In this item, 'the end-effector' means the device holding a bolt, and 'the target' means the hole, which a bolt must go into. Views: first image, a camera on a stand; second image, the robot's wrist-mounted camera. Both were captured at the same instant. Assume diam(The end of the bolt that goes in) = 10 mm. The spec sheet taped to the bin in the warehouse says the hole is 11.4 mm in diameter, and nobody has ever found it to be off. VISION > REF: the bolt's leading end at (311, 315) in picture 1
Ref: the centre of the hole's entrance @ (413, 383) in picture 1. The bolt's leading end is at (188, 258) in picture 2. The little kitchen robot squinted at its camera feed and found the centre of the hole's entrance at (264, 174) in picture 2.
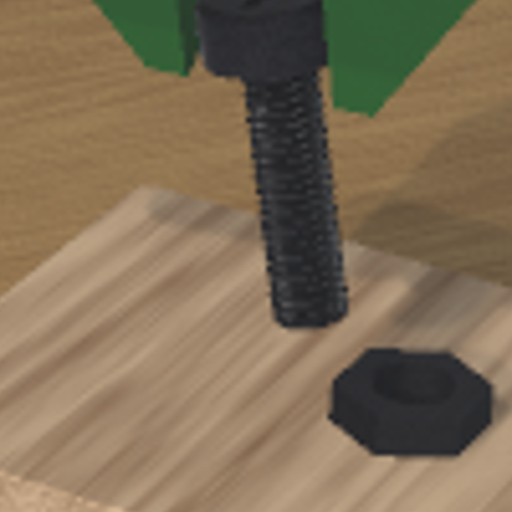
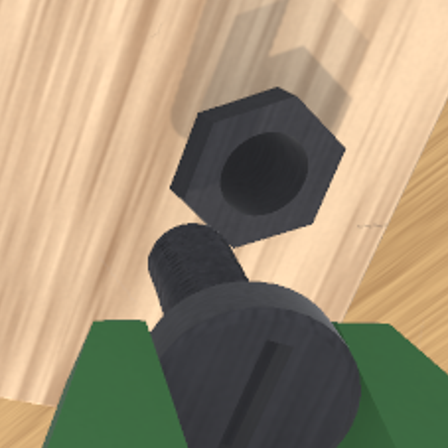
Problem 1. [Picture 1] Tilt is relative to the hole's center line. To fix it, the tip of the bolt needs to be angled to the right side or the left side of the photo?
It needs to be angled to the left side.
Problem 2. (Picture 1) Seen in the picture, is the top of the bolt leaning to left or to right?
left
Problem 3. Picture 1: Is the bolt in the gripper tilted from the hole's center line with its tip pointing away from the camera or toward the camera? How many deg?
Toward, 3°
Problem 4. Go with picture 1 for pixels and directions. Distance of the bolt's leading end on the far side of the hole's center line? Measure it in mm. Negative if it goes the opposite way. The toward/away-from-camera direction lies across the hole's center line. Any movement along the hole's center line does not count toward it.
-5.0
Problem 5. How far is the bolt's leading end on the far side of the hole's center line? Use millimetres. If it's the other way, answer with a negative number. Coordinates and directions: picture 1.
-5.0
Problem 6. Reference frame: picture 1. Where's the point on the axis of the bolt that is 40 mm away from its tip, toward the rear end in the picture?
(274, 22)
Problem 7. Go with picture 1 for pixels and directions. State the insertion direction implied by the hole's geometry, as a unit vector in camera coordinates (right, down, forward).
[-0.02, 0.85, 0.53]
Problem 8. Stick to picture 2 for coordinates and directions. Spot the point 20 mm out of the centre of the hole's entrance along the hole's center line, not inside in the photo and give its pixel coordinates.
(332, 220)
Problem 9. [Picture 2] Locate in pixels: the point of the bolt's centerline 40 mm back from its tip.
(243, 385)
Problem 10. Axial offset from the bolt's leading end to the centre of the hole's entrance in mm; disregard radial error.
11.3 mm
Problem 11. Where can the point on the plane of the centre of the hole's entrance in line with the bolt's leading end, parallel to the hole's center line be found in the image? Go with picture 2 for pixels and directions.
(159, 231)
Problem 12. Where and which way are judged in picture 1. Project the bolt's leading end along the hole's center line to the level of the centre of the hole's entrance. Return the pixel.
(304, 392)
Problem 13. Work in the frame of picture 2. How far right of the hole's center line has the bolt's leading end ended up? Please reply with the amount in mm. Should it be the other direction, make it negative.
-12.4
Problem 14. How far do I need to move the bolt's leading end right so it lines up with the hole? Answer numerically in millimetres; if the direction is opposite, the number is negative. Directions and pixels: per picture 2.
12.4
